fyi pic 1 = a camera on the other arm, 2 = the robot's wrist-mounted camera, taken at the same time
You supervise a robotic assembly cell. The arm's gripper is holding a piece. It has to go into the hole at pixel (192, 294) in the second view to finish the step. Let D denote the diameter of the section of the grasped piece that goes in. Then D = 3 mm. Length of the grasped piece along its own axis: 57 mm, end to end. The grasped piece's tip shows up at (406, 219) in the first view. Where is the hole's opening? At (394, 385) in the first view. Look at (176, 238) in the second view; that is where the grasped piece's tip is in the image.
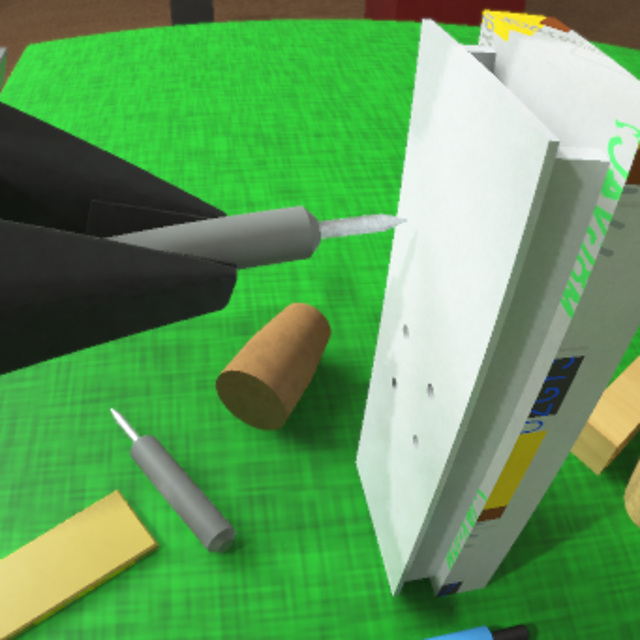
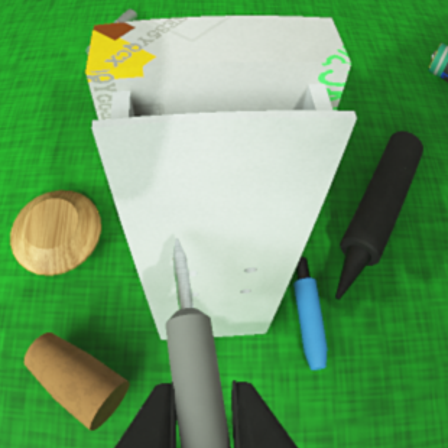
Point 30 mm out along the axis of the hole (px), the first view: (254, 402)
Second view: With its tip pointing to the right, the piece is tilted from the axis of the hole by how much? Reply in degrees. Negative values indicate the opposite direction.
-5
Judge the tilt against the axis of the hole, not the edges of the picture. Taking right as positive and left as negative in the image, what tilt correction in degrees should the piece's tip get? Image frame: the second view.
5°
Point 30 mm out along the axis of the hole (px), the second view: (198, 397)
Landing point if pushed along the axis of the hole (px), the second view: (176, 226)
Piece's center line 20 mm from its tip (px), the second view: (189, 330)
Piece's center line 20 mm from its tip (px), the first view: (294, 233)
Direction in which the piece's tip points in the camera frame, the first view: [0.97, -0.20, 0.11]
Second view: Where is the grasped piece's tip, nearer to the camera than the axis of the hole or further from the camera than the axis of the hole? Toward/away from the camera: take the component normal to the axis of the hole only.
Nearer
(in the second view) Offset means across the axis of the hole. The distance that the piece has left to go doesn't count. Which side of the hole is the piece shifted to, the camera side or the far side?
The camera side, 40 mm.
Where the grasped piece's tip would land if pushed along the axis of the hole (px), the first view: (421, 219)
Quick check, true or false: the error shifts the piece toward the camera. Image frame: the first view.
True
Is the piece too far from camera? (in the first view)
No
